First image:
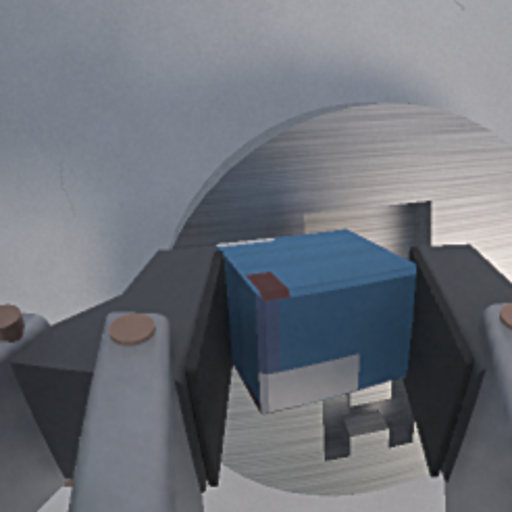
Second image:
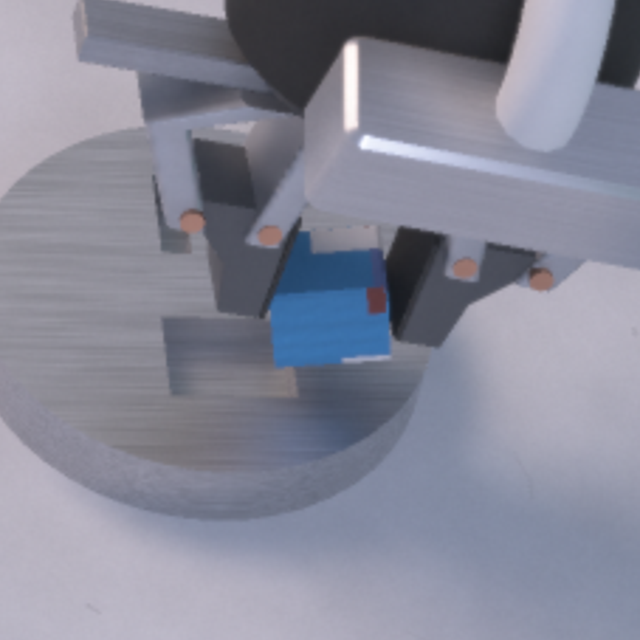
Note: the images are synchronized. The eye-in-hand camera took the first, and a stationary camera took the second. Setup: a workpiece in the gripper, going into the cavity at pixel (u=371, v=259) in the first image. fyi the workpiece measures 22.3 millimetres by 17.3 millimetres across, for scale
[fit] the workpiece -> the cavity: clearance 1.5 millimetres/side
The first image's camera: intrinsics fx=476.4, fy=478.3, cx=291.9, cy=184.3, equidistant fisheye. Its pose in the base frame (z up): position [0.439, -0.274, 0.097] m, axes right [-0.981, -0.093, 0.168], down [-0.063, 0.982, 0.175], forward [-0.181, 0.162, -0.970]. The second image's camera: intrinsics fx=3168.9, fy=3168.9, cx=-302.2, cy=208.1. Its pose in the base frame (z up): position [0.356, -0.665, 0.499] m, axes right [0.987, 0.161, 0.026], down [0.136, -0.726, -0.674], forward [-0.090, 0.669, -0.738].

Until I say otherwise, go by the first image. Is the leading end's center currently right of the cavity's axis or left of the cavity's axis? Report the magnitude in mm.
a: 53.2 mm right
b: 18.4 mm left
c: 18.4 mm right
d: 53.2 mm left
b

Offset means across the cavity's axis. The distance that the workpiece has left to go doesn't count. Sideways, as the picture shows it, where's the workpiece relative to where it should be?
Too far left

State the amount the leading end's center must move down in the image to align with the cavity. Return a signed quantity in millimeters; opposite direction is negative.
-0.3

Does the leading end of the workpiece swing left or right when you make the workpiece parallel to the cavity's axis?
right

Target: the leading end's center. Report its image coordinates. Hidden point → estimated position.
(283, 285)

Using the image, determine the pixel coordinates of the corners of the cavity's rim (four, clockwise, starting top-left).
(303, 214), (431, 200), (429, 296), (309, 316)

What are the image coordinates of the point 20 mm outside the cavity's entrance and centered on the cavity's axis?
(413, 300)

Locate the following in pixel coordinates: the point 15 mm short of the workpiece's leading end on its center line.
(322, 322)

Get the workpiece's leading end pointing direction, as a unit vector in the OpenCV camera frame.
[-0.37, -0.16, 0.91]

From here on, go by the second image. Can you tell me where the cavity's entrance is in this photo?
(229, 357)

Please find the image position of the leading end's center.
(329, 332)

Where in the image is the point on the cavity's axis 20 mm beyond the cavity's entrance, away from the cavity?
(244, 291)

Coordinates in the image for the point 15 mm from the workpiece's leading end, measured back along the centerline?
(326, 282)

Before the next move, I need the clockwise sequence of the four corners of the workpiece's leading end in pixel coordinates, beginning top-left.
(274, 306), (379, 298), (386, 359), (279, 367)

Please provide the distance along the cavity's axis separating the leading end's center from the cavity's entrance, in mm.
9.2

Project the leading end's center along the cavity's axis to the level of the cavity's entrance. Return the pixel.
(321, 362)

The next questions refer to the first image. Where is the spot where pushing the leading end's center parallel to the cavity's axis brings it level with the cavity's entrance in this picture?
(276, 266)
